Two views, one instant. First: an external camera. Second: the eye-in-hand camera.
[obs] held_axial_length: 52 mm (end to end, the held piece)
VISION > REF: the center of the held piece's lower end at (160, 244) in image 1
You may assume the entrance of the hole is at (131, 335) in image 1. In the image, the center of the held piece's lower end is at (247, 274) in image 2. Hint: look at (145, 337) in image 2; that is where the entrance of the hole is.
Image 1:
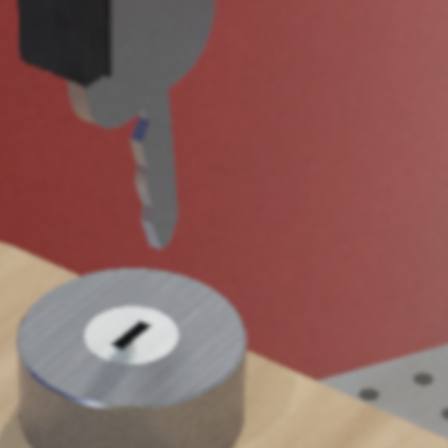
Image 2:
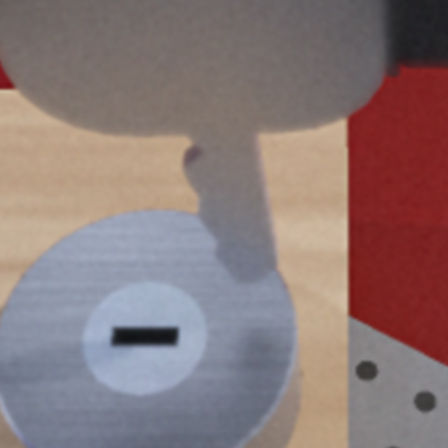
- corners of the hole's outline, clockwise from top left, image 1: (109, 344), (140, 319), (153, 325), (122, 350)
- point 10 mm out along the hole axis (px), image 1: (130, 275)
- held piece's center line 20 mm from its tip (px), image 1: (150, 121)
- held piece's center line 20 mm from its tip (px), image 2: (219, 151)
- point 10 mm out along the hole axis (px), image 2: (129, 291)
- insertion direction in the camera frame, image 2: [0.00, 0.52, 0.85]
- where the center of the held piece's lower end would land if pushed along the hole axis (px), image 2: (253, 308)
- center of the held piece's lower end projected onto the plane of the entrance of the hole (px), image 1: (160, 288)
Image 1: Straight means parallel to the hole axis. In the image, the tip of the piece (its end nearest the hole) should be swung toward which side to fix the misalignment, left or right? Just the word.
left
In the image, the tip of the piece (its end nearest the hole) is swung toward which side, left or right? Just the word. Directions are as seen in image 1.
right
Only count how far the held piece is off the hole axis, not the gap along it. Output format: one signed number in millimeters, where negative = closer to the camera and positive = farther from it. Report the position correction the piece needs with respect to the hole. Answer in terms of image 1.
-10.5
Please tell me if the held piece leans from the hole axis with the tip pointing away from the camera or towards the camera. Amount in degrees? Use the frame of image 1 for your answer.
1 degree away
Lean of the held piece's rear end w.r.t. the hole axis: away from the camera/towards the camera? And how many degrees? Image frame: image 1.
1 degree towards
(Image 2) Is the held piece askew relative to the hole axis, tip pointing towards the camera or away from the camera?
towards
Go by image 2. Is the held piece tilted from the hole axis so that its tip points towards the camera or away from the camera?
towards
